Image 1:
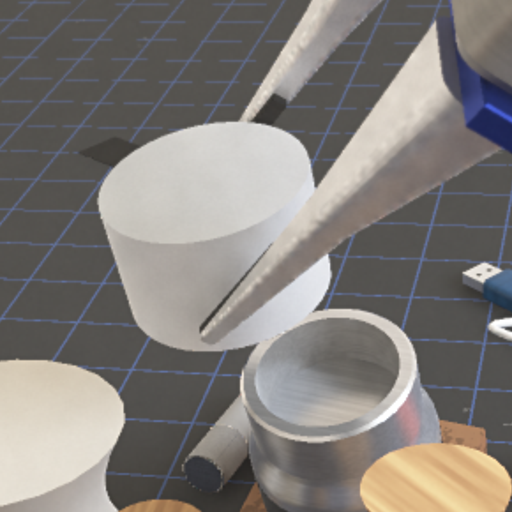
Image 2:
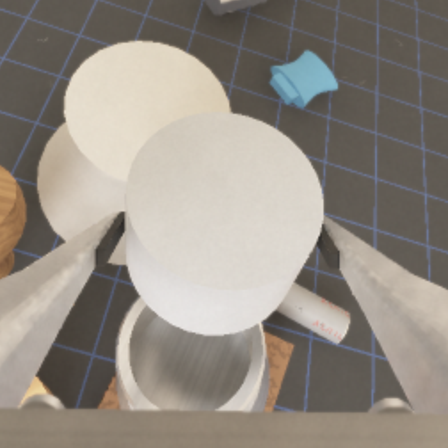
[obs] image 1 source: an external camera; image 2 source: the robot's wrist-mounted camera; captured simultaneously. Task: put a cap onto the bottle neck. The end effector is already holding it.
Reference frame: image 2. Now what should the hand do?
Tilt the cap's rear end 7 degrees left, pivoting on its leading end. Move the cap 7.8 mm left and 19.0 mm towards the camera. Then guide it straight on.
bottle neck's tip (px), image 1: (327, 370)
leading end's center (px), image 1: (231, 286)
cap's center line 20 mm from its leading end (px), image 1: (213, 220)
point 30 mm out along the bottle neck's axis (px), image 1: (306, 288)
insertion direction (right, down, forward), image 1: [0.16, 0.62, 0.76]
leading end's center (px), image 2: (211, 245)
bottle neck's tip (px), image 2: (190, 345)
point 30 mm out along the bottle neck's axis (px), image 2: (187, 309)
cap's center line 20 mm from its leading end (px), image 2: (220, 212)
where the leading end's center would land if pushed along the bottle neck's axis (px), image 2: (211, 282)
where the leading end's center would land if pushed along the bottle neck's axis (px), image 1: (254, 362)
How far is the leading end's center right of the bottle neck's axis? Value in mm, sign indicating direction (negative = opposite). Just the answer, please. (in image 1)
-18.0
